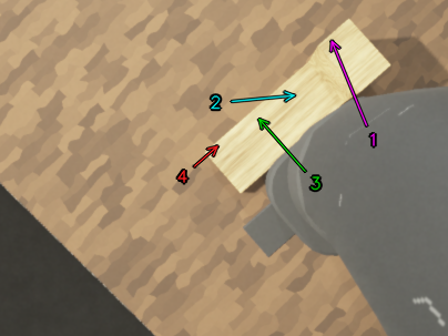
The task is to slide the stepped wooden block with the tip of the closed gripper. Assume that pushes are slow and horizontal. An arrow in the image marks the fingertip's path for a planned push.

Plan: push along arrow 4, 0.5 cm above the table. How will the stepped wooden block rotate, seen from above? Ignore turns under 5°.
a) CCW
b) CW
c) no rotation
c
